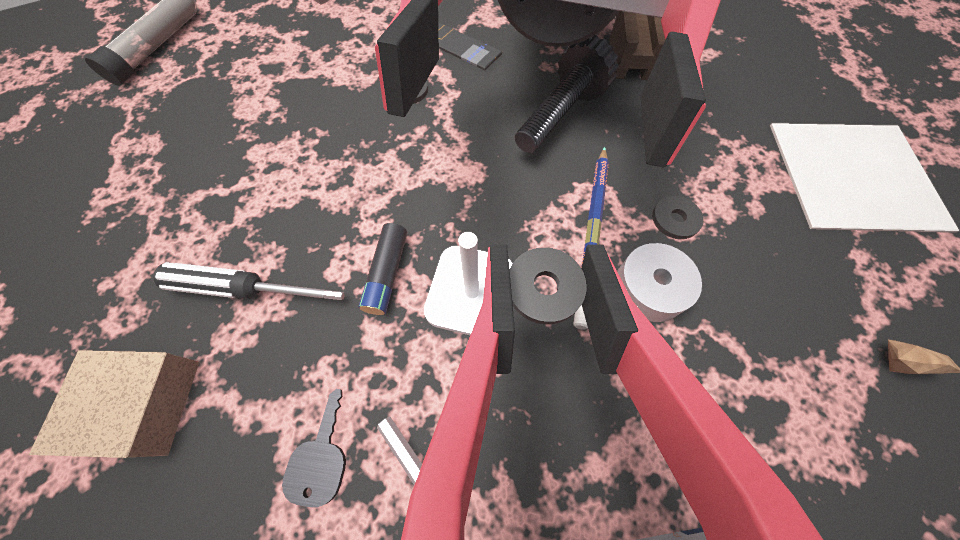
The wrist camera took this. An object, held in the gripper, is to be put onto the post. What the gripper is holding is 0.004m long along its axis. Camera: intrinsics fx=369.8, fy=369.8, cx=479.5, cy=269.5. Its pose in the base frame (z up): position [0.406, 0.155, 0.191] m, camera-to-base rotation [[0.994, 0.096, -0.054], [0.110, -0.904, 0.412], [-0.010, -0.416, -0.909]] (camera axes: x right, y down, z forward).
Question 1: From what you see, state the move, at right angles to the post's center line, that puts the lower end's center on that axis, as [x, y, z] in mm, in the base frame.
[-30.6, 18.1, 0.0]
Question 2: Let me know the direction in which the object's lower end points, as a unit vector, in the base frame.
[-0.01, 0.04, -1.00]
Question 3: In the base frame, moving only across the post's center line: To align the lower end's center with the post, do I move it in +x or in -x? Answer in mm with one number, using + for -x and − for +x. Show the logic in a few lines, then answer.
Move right ≈ -31.1 mm, along [1.00, -0.02, 0.00]
Move away from the camera ≈ 17.3 mm, along [0.02, 1.00, 0.00]
x: -31.1 × 1.0 + 17.3 × 0.02 = -30.8 mm
=> +30.8
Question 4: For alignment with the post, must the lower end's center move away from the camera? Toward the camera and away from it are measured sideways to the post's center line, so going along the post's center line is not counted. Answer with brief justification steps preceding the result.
Lower end at [544, 287], post at [467, 238]
Gap along the axis ≈ 1.7 mm
Pushed straight on, it lands at [544, 288]
Its miss has a component of 40.9 px toward the camera
Scale that way ≈ 2.36 px/mm
Offset = 40.9 / 2.36 = 17.3 mm
=> Yes
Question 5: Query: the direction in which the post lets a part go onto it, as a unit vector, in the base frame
[0.00, 0.00, -1.00]
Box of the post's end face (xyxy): [461, 232, 474, 244]
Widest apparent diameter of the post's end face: 13 px
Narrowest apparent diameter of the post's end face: 12 px
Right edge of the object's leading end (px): [583, 291]
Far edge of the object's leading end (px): [547, 252]
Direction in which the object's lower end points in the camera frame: [0.00, 0.38, 0.92]
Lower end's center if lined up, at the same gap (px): [467, 236]
